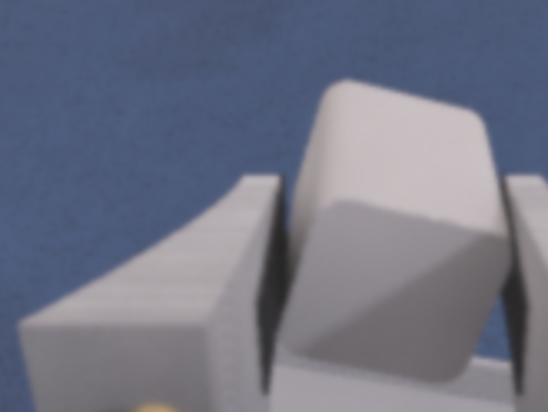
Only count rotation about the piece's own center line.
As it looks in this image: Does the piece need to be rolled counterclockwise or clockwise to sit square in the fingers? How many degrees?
counterclockwise, 17°
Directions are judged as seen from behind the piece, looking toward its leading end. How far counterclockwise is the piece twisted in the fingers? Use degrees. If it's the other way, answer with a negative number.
-17
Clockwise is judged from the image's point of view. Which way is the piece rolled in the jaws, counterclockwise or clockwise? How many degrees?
clockwise, 17°
